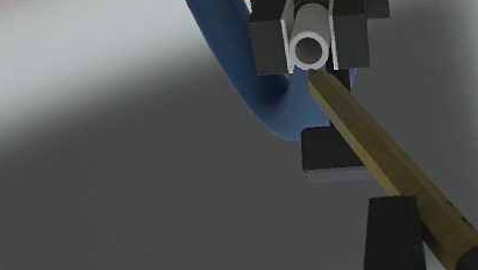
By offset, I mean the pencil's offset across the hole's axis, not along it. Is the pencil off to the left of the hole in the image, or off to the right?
It's off to the right.

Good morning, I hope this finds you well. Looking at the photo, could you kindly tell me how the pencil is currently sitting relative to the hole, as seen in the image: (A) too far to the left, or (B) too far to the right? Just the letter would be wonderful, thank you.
B

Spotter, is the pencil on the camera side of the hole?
Yes

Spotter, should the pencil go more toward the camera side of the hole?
No

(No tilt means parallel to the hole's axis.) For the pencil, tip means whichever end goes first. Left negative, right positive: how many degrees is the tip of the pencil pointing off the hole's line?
-15.9°

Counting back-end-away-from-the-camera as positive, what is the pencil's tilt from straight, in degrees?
-5.3 degrees

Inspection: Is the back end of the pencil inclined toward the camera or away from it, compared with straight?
The back end is inclined 5.3° toward the camera.
